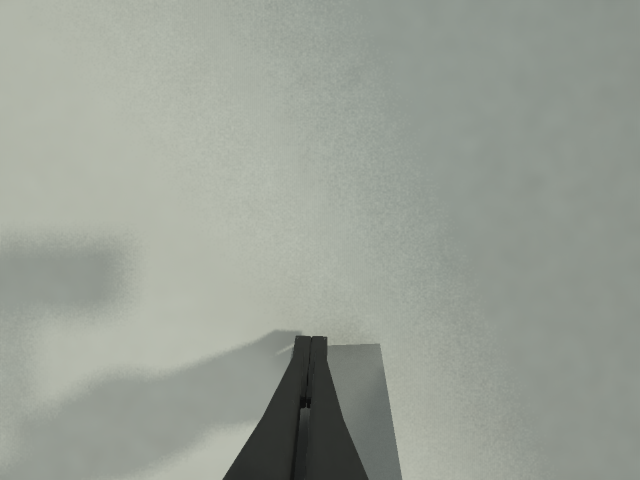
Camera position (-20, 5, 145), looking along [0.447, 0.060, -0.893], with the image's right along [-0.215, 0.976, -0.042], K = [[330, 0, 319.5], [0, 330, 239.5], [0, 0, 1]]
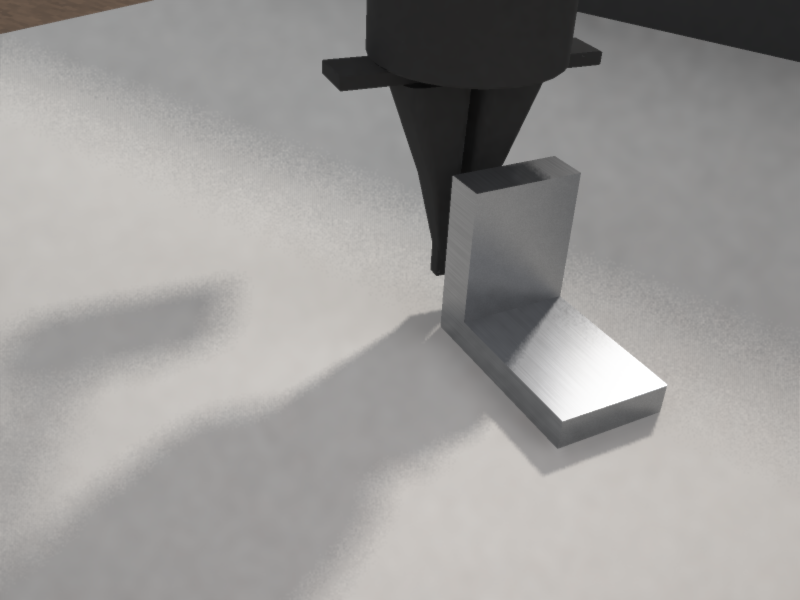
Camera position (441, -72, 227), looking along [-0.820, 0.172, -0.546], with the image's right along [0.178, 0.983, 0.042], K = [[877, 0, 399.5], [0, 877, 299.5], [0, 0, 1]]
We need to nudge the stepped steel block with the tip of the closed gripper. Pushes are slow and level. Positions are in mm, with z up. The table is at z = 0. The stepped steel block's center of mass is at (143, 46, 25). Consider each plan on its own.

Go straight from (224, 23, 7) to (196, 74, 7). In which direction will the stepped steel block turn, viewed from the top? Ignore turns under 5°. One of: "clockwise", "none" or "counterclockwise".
counterclockwise

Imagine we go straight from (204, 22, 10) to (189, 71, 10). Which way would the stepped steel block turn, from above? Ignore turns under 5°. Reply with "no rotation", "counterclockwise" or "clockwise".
counterclockwise
